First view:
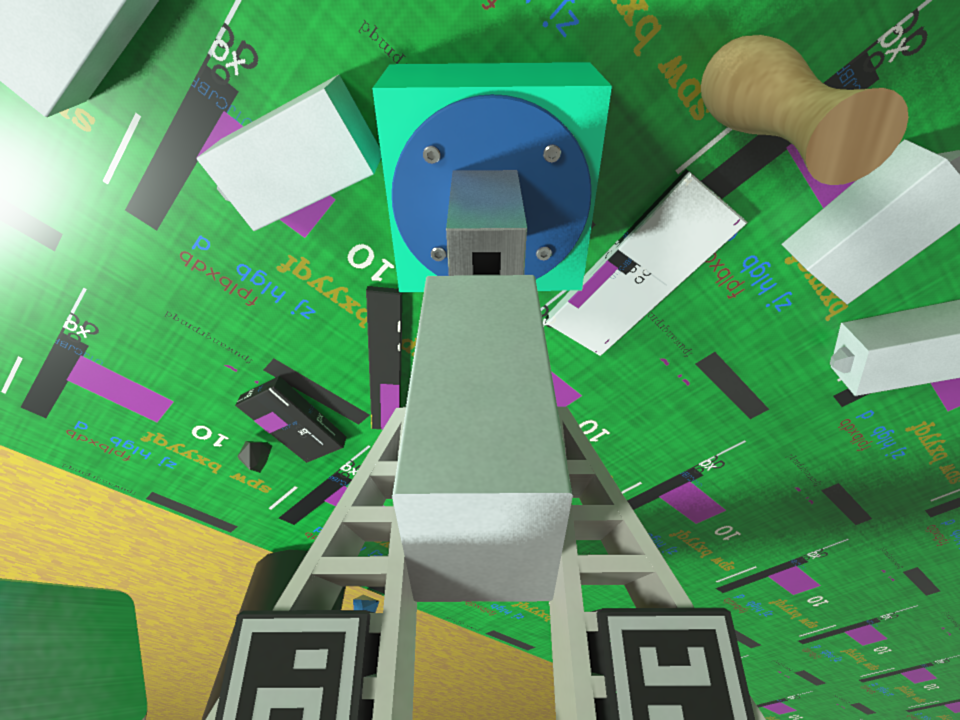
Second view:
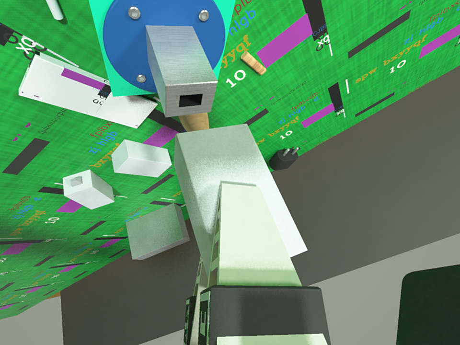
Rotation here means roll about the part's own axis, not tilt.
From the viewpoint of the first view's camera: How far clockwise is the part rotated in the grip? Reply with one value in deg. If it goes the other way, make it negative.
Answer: 0
